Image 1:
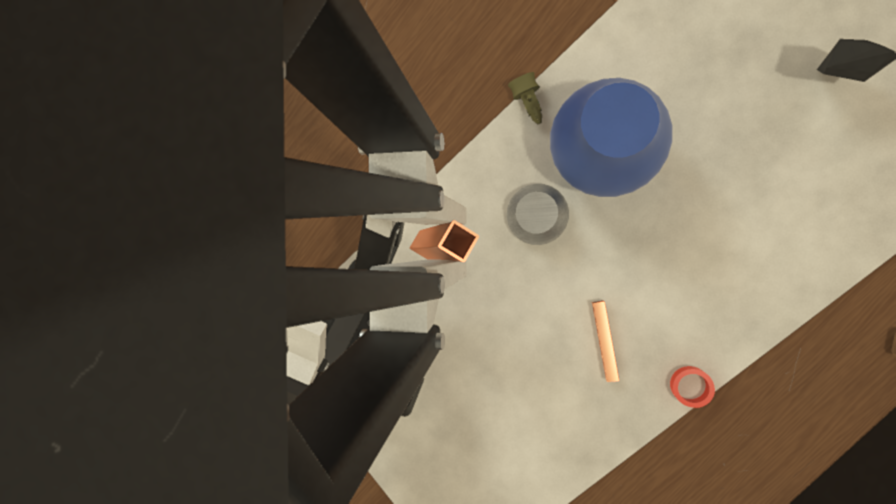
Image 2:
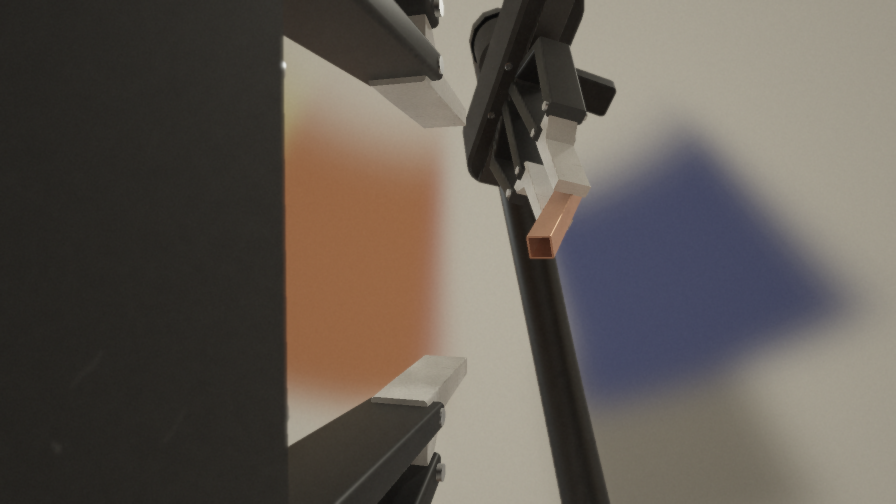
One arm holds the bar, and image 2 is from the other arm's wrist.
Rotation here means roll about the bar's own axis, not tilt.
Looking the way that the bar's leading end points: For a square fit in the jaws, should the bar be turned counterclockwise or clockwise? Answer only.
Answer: Counterclockwise

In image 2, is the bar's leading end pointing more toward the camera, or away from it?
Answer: Toward

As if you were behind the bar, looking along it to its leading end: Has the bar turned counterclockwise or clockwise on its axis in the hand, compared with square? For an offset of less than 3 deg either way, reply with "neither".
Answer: Clockwise
